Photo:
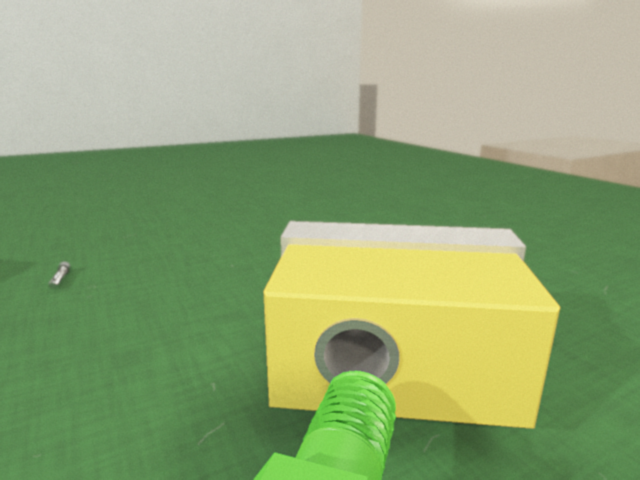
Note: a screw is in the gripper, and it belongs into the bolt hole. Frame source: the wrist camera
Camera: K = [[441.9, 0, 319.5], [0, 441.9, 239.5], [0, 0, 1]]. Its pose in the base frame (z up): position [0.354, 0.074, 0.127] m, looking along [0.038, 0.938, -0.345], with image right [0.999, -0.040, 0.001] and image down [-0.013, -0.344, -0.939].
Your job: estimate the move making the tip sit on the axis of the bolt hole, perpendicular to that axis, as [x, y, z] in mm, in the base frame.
[-2.0, 0.3, 1.8]
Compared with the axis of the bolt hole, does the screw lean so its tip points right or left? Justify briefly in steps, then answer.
Tip at (361, 400)
20 mm back along its center line: (343, 455)
If it were straight, that would be at (359, 458)
The difference has a component of 16.2 px left
At about 4.31 px/mm, that's 16.2 / 4.31 = 3.8 mm
Its back end leans asin(3.8 / 20) = 11° that way, so its tip points right
Answer: right
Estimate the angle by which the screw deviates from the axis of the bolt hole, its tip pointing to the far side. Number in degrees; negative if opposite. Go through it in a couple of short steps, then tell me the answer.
If it were straight, the screw would be seen about 40° from end-on
It's seen about 40° from end-on
Its back end leans 40 - 40 = 0°
Answer: 0
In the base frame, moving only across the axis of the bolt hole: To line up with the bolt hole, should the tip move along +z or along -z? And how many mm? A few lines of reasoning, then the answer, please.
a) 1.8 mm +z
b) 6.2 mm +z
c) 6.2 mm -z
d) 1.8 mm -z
Move right ≈ -2.1 mm, along [0.99, -0.15, -0.01]
Move to the far side ≈ -1.8 mm, along [-0.01, 0.00, -1.00]
z: -2.1 × -0.01 + -1.8 × -1.0 = 1.8 mm
Answer: a
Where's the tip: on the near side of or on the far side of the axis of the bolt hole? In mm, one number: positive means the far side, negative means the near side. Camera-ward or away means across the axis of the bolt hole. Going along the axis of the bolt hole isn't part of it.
1.8
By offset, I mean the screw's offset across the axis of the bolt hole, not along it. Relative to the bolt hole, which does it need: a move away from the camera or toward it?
toward
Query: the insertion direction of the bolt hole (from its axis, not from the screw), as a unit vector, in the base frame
[0.15, 0.99, 0.00]
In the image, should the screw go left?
Yes
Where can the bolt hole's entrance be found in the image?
(356, 357)
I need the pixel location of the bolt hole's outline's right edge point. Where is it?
(389, 360)
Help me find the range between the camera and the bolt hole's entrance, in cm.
14.2 cm
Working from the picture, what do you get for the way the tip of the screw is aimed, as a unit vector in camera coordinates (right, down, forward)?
[0.30, -0.31, 0.90]
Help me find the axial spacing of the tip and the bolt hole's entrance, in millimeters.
17.1 mm
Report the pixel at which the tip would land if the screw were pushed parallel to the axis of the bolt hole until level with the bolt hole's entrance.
(362, 362)
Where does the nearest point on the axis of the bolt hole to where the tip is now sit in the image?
(354, 394)
